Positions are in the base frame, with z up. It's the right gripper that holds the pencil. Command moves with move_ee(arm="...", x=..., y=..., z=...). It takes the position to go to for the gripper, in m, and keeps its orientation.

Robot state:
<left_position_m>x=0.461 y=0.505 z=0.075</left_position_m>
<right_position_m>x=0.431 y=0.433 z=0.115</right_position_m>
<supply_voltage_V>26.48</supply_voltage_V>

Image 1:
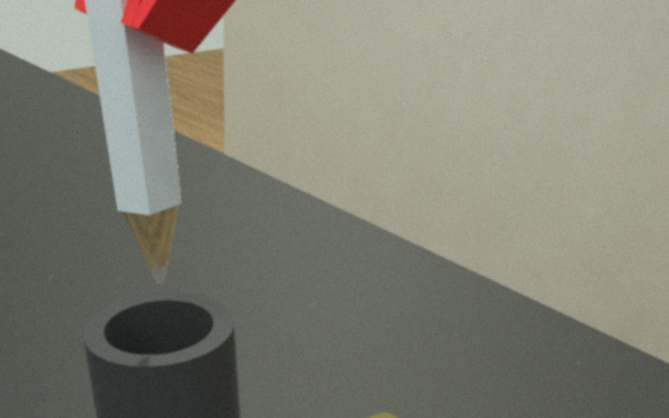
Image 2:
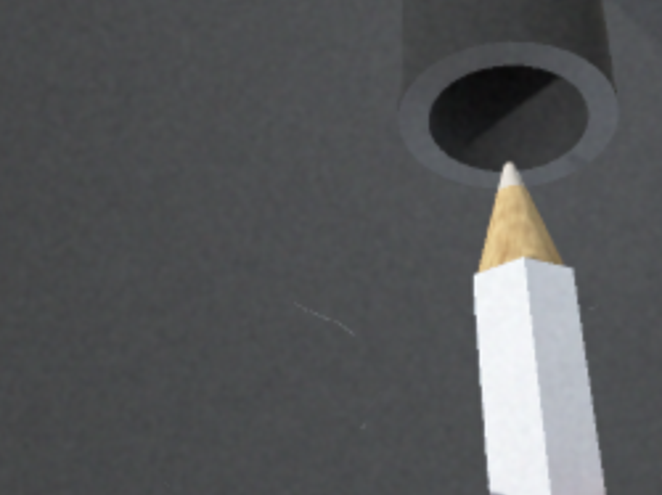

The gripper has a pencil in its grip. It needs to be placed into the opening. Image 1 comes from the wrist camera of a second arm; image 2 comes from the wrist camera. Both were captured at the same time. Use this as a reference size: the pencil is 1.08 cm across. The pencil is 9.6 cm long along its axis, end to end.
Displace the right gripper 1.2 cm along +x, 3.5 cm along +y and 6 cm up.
move_ee(arm="right", x=0.443, y=0.468, z=0.175)
